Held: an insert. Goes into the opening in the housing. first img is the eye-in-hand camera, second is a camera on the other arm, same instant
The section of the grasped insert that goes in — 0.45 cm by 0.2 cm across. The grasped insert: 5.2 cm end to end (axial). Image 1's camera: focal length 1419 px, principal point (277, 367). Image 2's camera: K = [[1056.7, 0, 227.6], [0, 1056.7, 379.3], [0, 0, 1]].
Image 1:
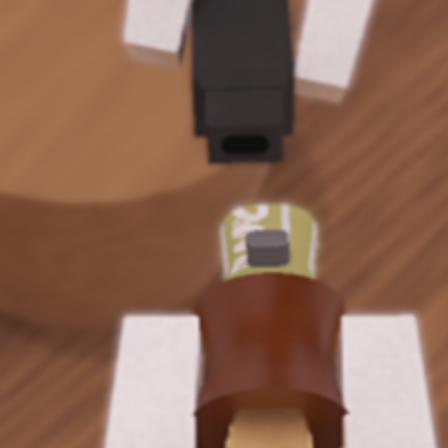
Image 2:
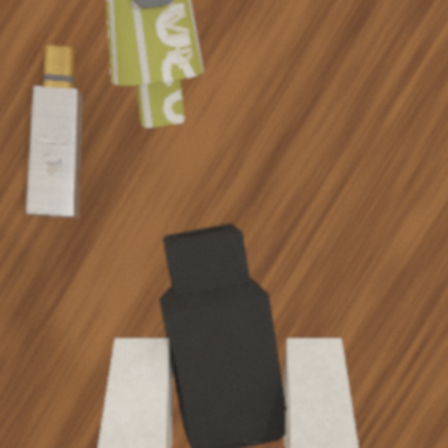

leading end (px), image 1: (269, 213)
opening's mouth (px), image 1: (245, 145)
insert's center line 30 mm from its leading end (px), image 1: (269, 400)
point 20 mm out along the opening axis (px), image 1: (250, 275)
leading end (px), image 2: (163, 123)
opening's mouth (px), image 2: (201, 231)
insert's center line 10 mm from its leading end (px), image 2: (150, 22)
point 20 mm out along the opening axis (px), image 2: (167, 37)
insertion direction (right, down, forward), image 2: [0.16, 0.94, 0.29]
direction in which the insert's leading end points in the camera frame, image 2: [0.10, 0.89, 0.44]
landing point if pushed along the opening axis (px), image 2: (183, 236)
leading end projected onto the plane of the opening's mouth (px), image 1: (264, 139)

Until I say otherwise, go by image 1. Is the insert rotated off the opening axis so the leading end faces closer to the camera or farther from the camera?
farther

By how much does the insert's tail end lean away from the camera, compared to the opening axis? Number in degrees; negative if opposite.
-10

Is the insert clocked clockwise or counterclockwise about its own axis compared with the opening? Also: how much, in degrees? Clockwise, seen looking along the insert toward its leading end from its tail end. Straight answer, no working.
counterclockwise, 2°

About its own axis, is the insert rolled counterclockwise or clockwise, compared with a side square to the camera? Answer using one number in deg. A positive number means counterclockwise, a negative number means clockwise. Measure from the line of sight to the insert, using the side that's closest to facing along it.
2

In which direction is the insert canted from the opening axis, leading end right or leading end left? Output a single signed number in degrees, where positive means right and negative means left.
2

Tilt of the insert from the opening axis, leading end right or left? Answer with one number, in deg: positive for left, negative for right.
-2
